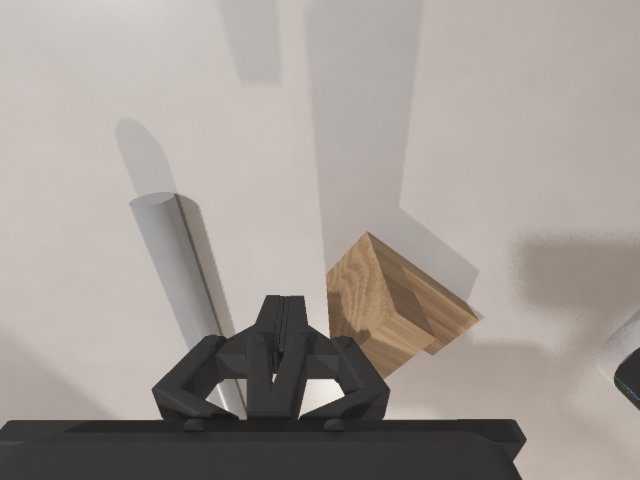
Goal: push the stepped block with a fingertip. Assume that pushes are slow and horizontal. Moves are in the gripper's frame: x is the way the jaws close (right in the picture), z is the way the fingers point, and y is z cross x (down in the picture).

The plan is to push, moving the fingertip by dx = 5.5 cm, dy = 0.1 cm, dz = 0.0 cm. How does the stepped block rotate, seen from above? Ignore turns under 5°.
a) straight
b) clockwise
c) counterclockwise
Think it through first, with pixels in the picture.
The push goes from (285, 306) to (411, 309).
In the picture, it goes mostly right.
The center of mass is at (390, 302). Projected to the push's height, it's at (404, 340).
The push's line passes above the center of mass.
Pushing right, above the center of mass, turns it clockwise.
Answer: b

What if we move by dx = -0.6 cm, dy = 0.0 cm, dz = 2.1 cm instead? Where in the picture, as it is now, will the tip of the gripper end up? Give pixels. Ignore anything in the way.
(276, 278)

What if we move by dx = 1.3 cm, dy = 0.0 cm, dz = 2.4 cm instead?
(315, 274)

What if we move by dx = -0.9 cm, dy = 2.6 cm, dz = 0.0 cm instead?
(267, 348)
